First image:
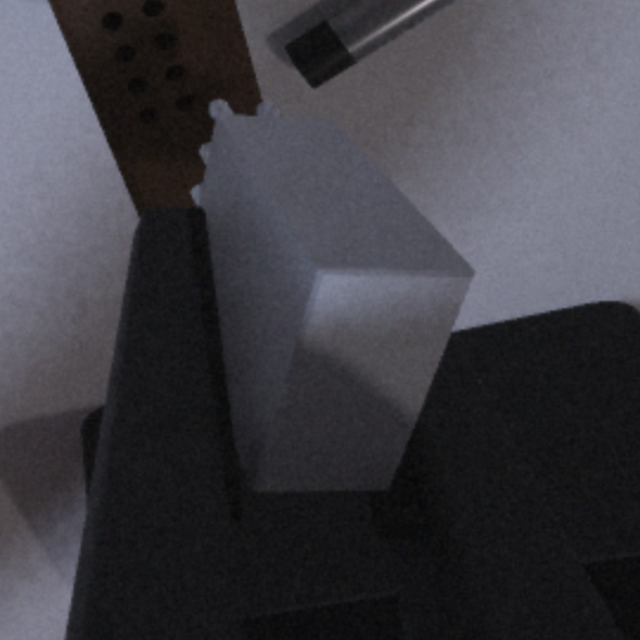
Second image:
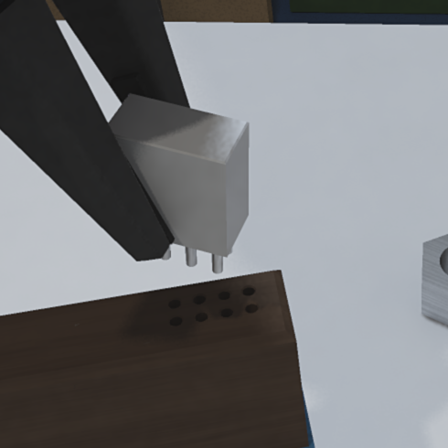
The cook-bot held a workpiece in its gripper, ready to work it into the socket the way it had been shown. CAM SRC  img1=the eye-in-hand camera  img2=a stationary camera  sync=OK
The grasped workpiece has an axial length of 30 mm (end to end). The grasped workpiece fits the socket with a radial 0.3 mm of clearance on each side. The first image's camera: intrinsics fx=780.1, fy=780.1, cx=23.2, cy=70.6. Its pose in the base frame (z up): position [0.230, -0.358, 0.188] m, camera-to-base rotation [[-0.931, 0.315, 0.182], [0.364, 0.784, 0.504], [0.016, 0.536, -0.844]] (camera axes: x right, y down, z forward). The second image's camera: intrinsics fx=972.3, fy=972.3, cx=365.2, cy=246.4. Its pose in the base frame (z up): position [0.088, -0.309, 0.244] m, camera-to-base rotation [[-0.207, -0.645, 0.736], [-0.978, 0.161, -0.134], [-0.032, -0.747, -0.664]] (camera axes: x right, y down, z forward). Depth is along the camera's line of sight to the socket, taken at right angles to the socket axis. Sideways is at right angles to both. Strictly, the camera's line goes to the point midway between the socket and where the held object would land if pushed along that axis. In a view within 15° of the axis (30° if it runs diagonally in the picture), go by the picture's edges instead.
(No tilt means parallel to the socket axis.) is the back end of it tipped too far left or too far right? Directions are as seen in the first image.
right
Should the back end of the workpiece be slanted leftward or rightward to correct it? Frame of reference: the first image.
It should be slanted leftward.
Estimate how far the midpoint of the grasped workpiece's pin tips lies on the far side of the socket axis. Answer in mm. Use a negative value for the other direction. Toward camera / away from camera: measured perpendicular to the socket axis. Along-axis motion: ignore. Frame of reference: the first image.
3.1
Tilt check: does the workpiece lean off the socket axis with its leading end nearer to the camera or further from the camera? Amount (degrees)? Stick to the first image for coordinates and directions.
6° further
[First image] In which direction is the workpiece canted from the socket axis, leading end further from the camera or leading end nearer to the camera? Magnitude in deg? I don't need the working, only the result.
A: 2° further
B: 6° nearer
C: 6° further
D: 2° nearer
C
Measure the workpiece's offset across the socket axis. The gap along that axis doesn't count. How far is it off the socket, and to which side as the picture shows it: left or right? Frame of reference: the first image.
4.5 mm to the right
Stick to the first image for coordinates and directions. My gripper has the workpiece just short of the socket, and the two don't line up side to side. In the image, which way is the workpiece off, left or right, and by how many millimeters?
Right, 4.5 mm
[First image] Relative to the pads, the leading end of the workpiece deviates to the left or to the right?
Left
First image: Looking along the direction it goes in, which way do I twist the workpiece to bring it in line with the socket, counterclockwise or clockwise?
Twist it 27° counterclockwise.
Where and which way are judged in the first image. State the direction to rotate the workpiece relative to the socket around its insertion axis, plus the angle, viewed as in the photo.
counterclockwise, 27°
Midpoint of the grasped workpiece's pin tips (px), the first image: [227, 172]
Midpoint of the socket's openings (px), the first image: [150, 65]
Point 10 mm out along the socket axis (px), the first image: [164, 110]
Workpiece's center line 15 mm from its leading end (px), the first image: [281, 261]
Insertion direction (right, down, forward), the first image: [-0.02, -0.54, 0.84]
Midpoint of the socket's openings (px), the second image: [212, 305]
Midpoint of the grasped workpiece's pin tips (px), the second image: [183, 250]
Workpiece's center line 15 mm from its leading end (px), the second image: [180, 191]
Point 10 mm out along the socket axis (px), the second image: [205, 269]
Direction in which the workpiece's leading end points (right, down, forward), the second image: [-0.09, 0.68, 0.72]
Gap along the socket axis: 19.6 mm
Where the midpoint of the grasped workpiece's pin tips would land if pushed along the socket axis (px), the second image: [199, 323]
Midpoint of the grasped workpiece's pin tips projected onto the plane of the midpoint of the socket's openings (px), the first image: [191, 73]
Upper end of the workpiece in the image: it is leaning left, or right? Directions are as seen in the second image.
right
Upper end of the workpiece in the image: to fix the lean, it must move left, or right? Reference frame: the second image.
left
